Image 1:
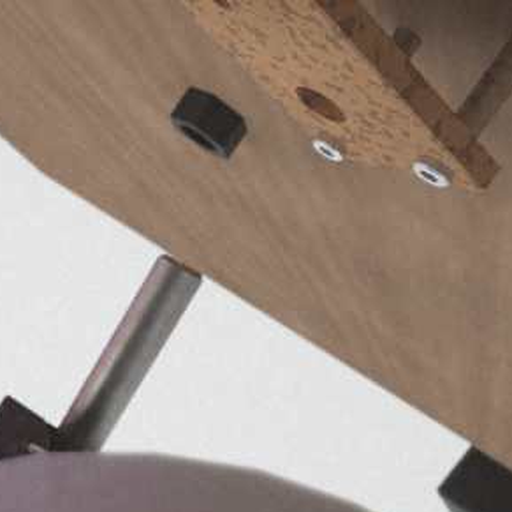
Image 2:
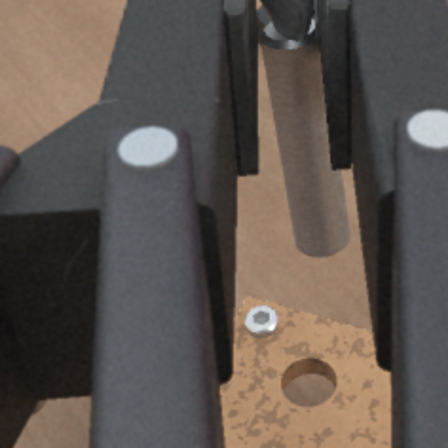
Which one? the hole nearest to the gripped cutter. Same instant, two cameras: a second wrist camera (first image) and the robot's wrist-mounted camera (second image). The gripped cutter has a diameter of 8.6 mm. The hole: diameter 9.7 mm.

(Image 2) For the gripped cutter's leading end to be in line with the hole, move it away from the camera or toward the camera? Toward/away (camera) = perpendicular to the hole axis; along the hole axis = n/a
toward
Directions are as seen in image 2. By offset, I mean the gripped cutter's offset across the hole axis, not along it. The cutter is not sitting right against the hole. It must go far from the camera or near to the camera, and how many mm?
Near to the camera, by 1 mm.
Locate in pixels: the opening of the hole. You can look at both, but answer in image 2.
[309, 381]
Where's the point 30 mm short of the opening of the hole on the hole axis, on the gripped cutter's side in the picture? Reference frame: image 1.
[209, 262]
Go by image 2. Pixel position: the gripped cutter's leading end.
[323, 241]
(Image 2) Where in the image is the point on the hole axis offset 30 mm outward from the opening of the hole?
[303, 258]
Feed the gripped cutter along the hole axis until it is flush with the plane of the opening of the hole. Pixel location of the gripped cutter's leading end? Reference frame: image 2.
[327, 376]
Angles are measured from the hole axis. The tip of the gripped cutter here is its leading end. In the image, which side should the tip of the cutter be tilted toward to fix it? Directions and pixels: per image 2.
Left
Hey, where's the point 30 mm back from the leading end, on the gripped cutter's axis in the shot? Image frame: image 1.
[92, 416]
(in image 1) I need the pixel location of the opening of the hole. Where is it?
[320, 104]
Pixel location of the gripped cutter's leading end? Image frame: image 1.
[183, 263]
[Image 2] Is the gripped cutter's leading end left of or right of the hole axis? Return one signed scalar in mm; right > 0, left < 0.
3
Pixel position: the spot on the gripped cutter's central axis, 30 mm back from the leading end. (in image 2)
[298, 77]
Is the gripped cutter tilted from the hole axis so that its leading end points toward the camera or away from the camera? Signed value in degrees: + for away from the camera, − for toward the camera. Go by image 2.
-5
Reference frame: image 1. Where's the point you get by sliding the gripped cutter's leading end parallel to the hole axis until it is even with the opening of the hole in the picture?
[303, 93]
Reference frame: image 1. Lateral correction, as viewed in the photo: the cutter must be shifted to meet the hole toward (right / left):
Right
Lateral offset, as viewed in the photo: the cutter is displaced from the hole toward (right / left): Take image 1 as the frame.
Left
